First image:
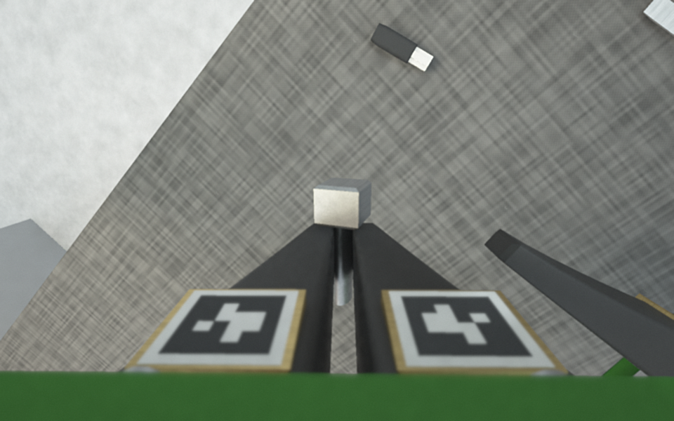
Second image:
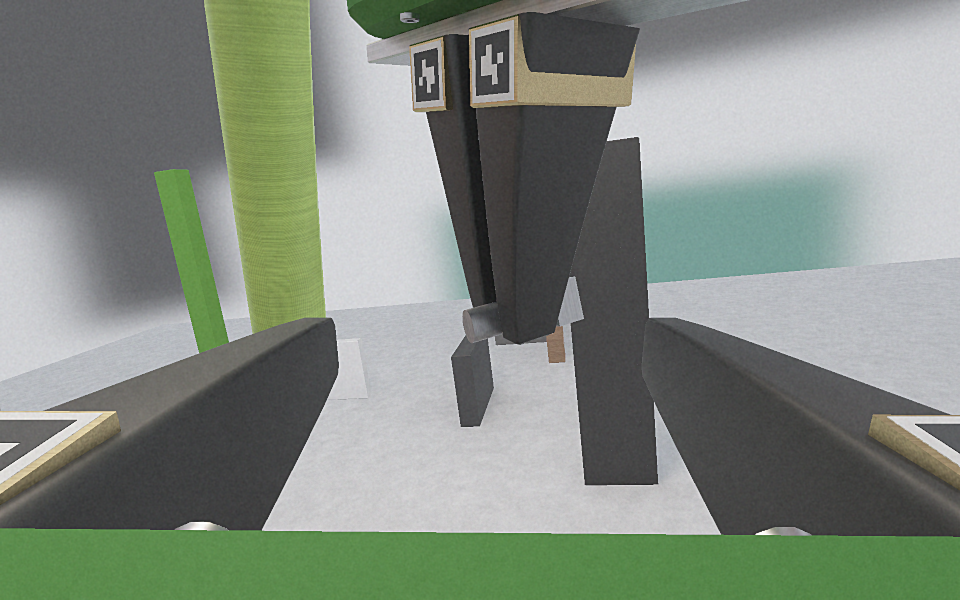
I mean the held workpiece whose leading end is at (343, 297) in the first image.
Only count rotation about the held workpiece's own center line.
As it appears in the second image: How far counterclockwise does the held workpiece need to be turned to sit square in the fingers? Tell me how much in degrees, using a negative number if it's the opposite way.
-19.5
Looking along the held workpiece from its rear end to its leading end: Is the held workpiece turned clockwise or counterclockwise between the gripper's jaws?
Clockwise
